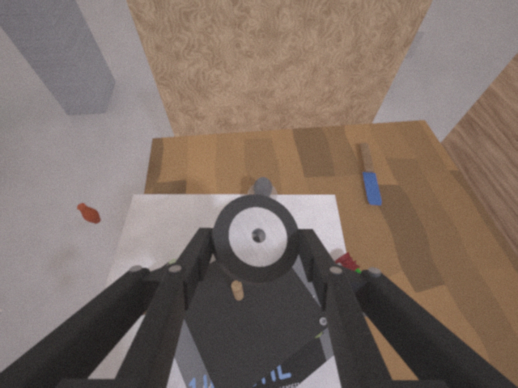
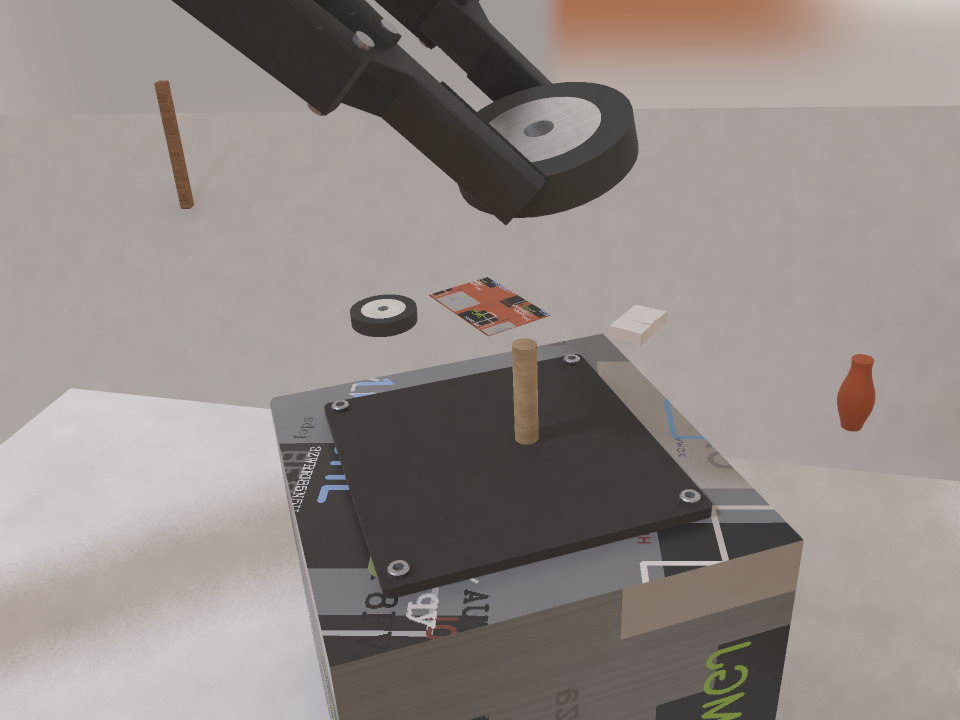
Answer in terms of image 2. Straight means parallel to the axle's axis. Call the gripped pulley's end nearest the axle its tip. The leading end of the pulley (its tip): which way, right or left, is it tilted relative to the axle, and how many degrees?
Right, 11°

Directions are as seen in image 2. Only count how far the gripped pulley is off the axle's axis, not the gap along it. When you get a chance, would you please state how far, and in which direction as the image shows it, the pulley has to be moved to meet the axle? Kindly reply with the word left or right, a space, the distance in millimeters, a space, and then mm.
left 7.7 mm

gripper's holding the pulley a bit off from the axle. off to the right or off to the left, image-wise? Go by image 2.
to the right

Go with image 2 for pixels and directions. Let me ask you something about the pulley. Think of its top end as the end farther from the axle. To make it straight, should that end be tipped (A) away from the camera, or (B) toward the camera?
A

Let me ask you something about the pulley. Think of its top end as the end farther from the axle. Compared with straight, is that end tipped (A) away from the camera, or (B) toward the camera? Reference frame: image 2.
B

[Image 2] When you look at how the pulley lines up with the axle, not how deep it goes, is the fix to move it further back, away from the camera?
Yes

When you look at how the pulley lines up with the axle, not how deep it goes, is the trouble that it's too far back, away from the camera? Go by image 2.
No

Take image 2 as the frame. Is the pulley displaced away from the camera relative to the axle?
No
